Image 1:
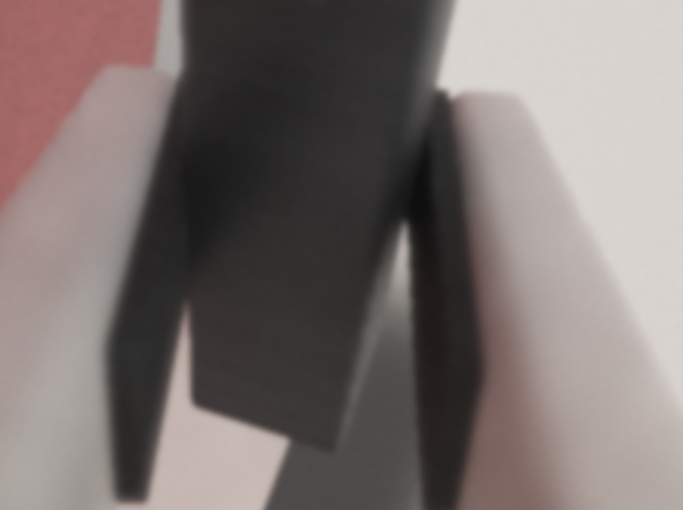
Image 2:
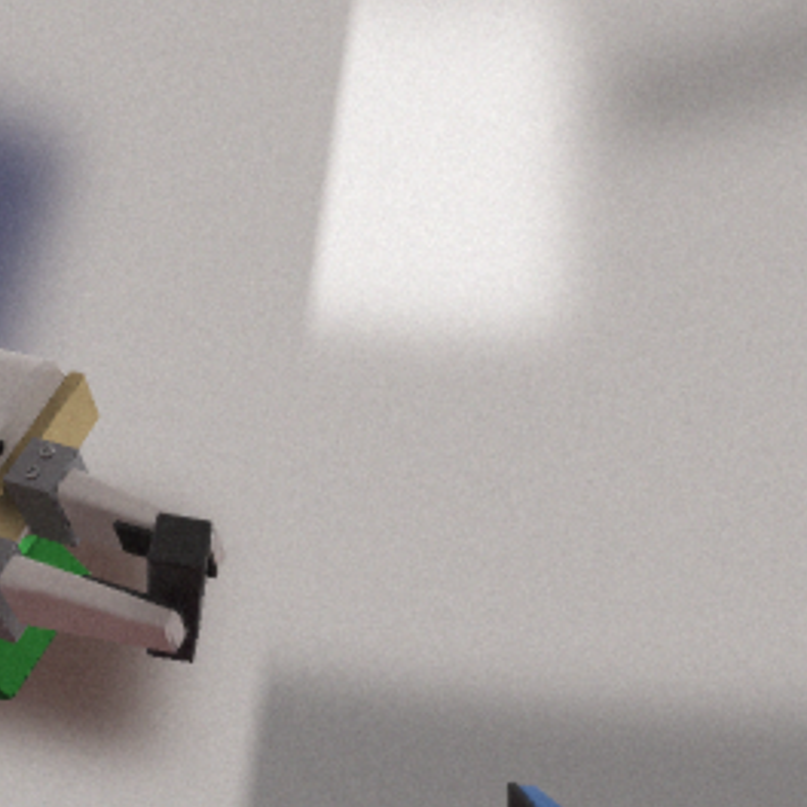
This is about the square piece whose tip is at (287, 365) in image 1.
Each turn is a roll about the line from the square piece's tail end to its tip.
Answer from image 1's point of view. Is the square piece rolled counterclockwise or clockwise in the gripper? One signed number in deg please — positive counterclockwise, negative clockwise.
-16
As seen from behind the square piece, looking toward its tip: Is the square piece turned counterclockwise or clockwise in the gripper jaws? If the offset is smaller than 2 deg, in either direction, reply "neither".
clockwise
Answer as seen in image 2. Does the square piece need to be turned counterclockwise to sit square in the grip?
no
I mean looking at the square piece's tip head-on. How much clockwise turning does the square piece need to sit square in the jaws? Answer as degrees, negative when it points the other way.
+16
